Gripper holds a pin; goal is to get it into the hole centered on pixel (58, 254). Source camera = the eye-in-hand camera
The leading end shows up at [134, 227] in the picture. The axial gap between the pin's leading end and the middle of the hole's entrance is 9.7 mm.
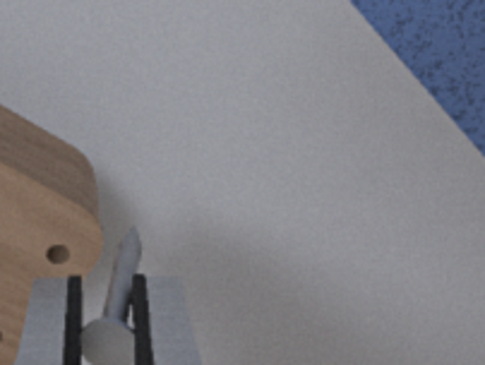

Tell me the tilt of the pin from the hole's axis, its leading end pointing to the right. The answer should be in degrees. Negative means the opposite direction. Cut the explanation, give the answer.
13
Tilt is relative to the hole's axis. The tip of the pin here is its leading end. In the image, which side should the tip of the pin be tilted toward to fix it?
Left
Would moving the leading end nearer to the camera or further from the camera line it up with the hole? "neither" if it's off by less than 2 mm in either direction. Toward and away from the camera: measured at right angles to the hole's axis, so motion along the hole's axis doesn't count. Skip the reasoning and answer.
further
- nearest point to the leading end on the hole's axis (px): [59, 284]
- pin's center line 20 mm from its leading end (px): [120, 293]
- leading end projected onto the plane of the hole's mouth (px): [129, 198]
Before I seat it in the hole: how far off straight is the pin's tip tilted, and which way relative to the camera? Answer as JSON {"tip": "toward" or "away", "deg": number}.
{"tip": "away", "deg": 2}
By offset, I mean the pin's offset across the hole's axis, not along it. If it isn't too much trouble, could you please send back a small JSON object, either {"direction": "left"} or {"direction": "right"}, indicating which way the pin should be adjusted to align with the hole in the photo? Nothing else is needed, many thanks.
{"direction": "left"}
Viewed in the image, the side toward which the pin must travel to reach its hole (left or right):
Left
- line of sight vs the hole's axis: 36°
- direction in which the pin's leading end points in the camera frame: [0.17, -0.41, 0.90]
